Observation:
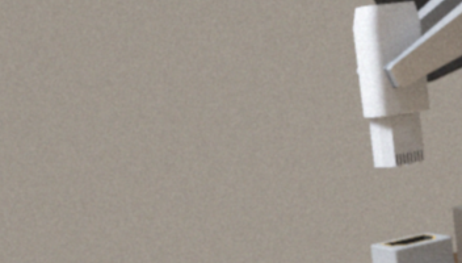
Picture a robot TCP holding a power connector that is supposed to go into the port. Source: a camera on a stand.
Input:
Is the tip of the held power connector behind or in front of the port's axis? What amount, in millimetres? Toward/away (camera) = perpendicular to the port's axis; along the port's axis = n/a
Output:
Hard to tell from this view: somewhere between 5.0 mm in front and 6.0 mm behind. A closer look or another angle would help.
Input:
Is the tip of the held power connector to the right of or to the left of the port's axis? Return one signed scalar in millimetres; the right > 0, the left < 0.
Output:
0.2
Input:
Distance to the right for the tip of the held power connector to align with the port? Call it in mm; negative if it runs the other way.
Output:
-0.2
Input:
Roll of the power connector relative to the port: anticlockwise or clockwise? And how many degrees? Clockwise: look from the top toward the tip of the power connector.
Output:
0 degrees
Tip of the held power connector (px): (402, 164)
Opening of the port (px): (411, 240)
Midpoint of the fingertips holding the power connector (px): (377, 79)
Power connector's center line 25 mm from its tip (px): (394, 88)
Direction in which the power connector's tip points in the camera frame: [0.13, 0.98, 0.18]
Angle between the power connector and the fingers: 66 degrees
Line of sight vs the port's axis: 80 degrees
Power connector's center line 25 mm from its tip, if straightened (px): (394, 88)
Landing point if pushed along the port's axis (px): (411, 240)
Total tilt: 0 degrees
